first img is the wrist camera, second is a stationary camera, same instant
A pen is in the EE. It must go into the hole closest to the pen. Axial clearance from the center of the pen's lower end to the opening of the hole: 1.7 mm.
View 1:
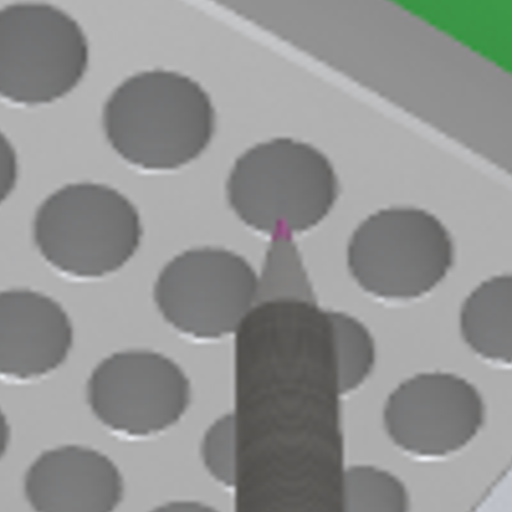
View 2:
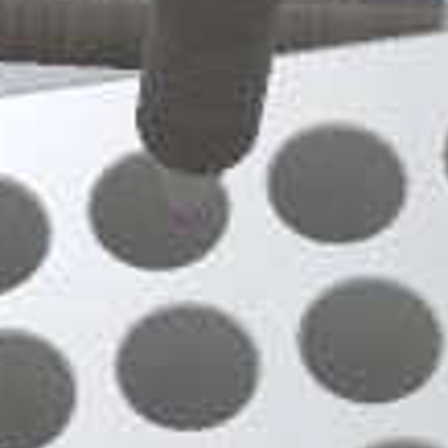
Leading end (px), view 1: (281, 222)
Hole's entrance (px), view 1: (282, 190)
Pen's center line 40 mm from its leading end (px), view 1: (290, 471)
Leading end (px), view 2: (180, 221)
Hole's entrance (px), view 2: (159, 208)
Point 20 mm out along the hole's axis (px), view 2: (152, 81)
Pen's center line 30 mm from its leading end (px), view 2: (206, 66)
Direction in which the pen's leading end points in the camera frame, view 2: [-0.03, 0.52, 0.85]
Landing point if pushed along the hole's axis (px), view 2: (181, 231)
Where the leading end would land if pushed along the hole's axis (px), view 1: (281, 215)
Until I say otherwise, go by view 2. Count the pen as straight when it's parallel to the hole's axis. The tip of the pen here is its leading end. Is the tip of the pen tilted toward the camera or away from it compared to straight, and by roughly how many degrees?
Away from the camera, 7°
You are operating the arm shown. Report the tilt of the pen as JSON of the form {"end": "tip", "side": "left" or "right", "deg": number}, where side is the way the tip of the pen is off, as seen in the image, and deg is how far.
{"end": "tip", "side": "left", "deg": 5}
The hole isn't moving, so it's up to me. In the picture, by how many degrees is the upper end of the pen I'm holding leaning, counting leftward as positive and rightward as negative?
-5°
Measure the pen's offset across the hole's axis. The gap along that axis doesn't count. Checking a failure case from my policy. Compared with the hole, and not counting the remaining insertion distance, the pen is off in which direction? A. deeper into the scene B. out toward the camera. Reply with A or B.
B
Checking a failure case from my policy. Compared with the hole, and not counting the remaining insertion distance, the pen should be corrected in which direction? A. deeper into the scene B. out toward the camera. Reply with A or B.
A
